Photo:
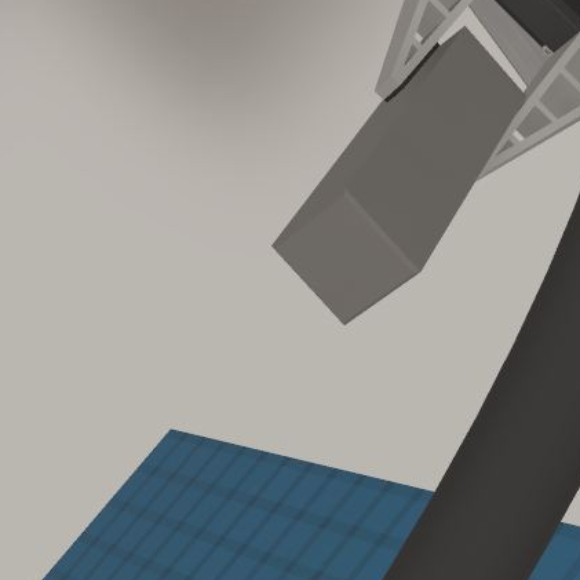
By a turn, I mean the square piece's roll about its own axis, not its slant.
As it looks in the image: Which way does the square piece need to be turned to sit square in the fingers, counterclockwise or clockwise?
counterclockwise
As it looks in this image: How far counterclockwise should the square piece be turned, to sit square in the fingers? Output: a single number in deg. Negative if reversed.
5
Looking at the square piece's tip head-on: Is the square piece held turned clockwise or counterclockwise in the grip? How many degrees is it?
5° clockwise
